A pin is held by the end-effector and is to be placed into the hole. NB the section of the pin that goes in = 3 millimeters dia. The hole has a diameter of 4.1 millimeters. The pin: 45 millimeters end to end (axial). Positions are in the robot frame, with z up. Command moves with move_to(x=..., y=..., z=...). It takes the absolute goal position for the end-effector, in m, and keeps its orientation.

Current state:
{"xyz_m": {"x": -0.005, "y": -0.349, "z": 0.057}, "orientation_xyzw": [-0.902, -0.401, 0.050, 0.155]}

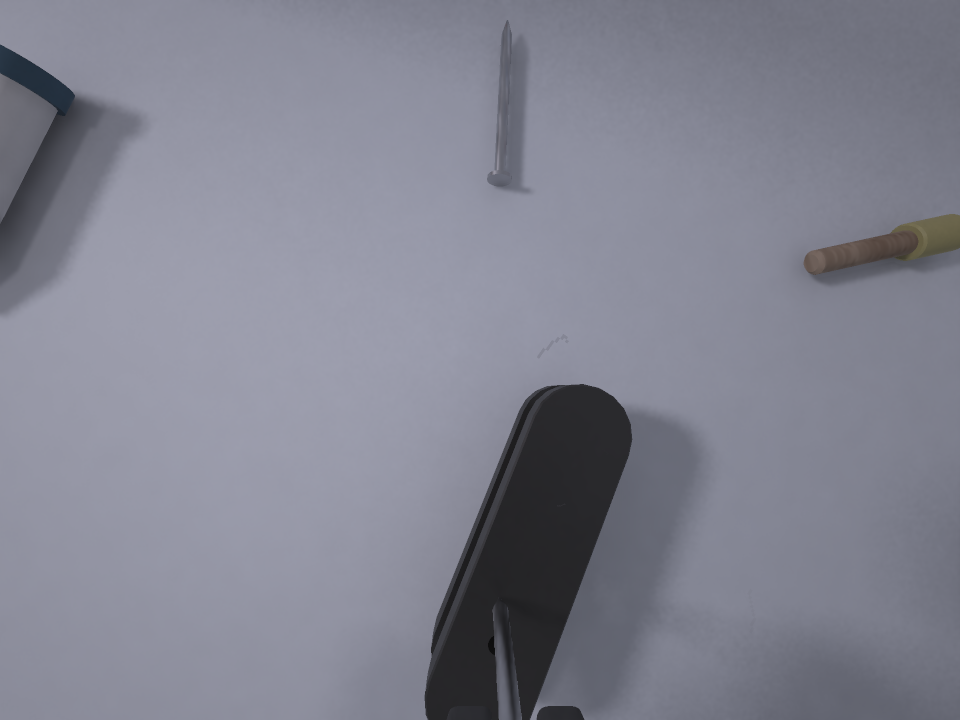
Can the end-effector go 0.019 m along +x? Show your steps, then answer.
Now at {"x": -0.005, "y": -0.349, "z": 0.057}
Move by {"x": 0.019, "y": 0.000, "z": 0.000}
x: -0.005 + 0.019 = 0.014
y: -0.349 + 0.000 = -0.349
z: 0.057 + 0.000 = 0.057
Answer: move_to(x=0.014, y=-0.349, z=0.057)
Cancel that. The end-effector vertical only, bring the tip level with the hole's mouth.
move_to(x=-0.005, y=-0.349, z=0.057)
